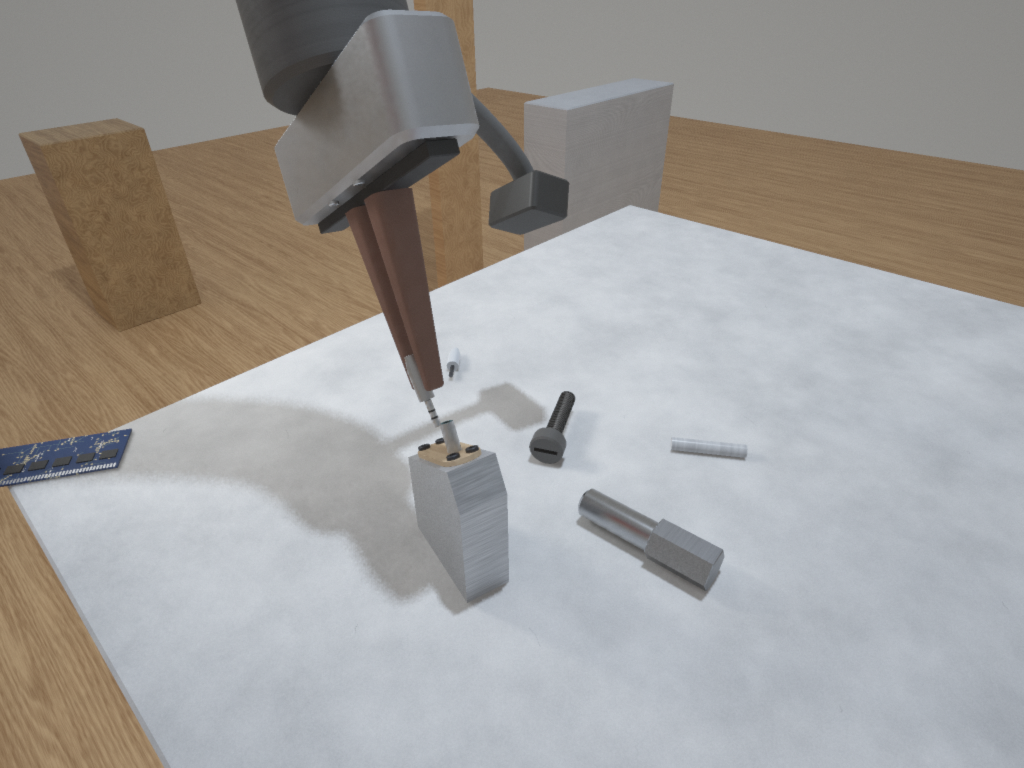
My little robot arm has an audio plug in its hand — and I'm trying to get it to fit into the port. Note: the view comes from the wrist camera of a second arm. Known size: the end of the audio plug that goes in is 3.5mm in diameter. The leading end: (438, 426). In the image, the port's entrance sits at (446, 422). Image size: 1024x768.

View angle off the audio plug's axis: 82°
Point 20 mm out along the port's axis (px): (434, 383)
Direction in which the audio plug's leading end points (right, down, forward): [0.35, 0.93, 0.12]
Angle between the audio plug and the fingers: 7°
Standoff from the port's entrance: 0.3 mm
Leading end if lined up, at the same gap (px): (446, 421)
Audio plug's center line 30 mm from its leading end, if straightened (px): (420, 366)
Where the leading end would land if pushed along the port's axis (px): (438, 427)
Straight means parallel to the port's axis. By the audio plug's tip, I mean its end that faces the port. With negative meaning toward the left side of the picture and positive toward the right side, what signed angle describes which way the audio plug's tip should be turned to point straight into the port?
-5°
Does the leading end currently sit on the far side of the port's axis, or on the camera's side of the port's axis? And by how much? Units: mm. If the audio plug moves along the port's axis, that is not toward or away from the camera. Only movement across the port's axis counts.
Hard to tell from this view: somewhere between 12.0 mm to the camera's side and 0.0 mm. I'd look again from closer, or from another side.
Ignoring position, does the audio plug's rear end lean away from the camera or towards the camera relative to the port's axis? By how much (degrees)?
Away, 2°
